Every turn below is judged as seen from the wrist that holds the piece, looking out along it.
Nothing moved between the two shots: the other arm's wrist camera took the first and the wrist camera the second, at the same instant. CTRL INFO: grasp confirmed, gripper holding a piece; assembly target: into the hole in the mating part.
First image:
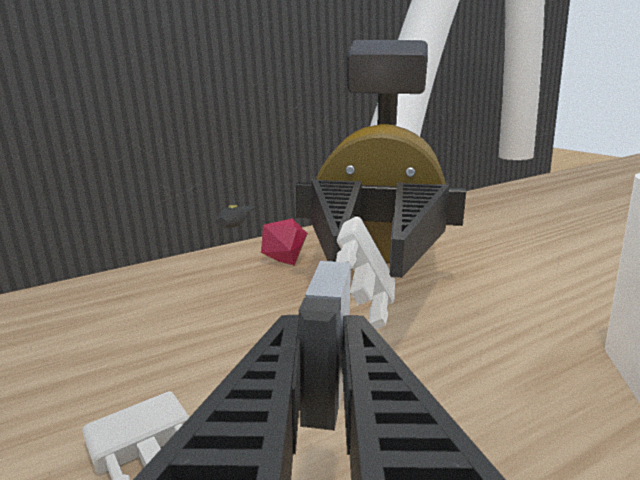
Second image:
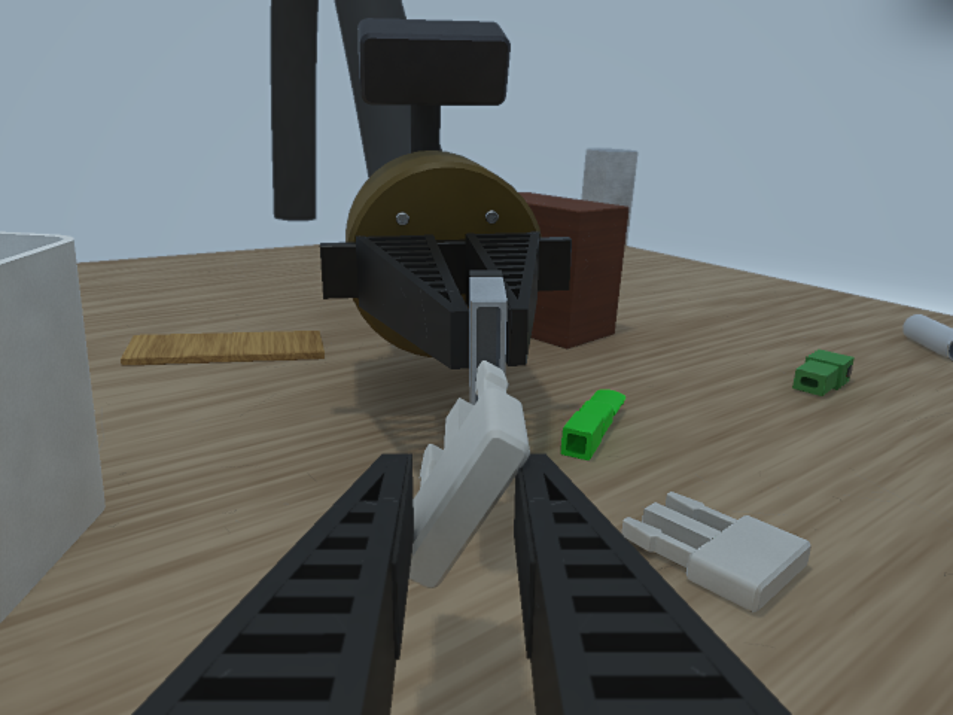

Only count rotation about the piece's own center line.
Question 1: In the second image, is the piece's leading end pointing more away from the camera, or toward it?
Away
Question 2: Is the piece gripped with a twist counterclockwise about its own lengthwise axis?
No
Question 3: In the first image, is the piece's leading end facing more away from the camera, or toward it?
Toward
